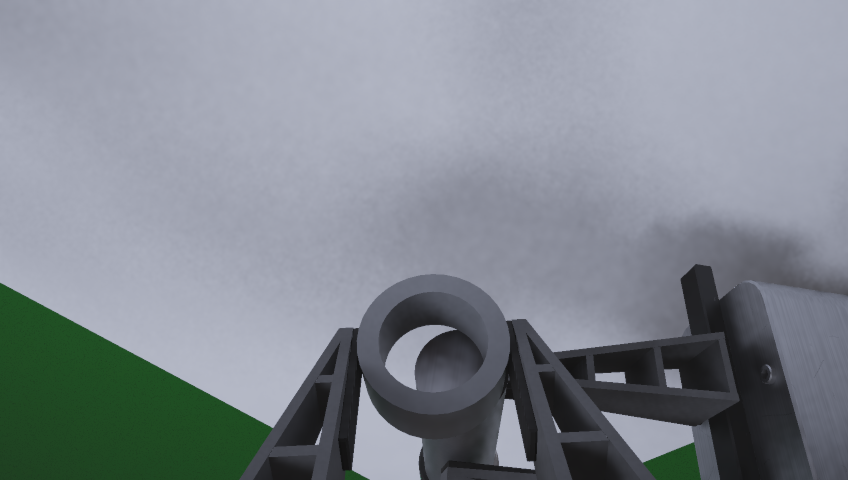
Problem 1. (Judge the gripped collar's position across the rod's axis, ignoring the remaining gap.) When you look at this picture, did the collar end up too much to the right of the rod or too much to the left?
left
